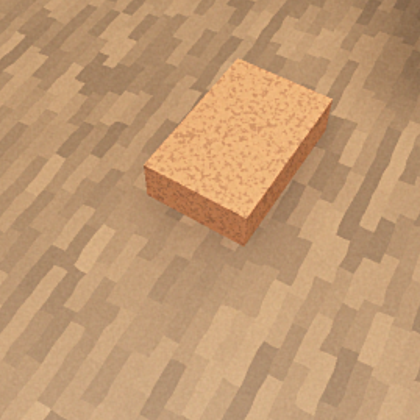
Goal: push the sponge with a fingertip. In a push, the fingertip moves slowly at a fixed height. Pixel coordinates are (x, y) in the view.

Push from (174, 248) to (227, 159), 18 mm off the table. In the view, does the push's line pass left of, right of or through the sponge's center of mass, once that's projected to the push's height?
Through it

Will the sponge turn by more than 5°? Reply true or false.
false
